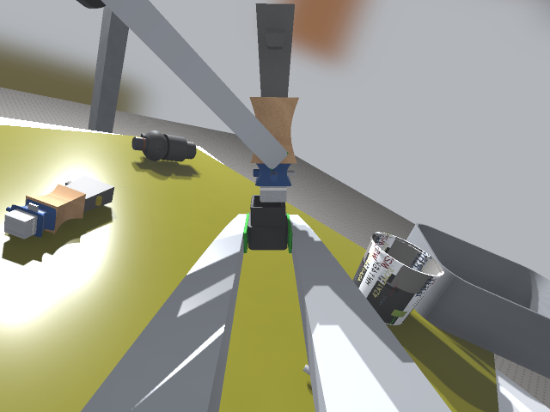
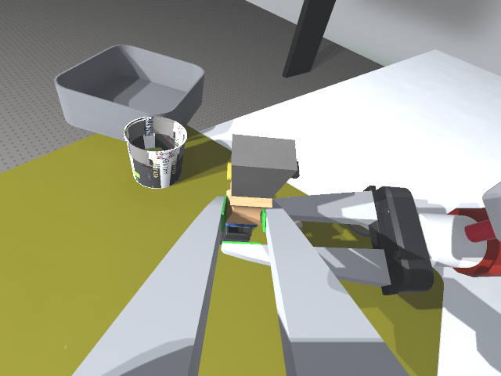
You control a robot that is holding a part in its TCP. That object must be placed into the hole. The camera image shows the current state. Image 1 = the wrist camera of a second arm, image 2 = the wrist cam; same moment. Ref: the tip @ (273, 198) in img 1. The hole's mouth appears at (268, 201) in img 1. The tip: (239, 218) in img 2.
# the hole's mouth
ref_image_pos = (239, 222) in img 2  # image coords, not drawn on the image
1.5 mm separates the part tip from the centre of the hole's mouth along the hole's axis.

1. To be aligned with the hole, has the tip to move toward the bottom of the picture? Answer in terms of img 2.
yes
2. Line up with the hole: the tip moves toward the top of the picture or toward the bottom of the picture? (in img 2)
down
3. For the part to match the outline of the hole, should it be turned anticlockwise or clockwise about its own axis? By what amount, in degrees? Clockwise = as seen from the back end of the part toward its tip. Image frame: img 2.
0.0 deg
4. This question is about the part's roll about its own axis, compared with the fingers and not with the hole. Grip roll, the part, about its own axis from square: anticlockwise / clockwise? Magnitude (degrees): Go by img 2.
0.0 deg
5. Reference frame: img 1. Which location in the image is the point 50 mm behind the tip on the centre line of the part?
(273, 98)
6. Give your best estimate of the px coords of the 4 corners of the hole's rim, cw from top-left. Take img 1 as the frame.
(254, 195), (281, 195), (282, 206), (253, 206)
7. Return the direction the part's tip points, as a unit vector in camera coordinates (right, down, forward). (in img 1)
[-0.01, 0.95, 0.33]
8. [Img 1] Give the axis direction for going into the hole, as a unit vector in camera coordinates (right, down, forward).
[-0.01, 0.91, 0.42]
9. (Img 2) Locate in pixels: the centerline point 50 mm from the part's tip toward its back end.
(251, 187)
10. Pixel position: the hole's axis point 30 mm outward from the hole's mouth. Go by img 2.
(250, 207)
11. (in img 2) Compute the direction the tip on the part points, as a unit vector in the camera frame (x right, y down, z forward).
[-0.15, 0.42, 0.90]
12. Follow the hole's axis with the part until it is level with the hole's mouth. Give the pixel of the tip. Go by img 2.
(239, 219)
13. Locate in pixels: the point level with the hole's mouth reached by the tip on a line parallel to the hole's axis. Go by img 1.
(273, 201)
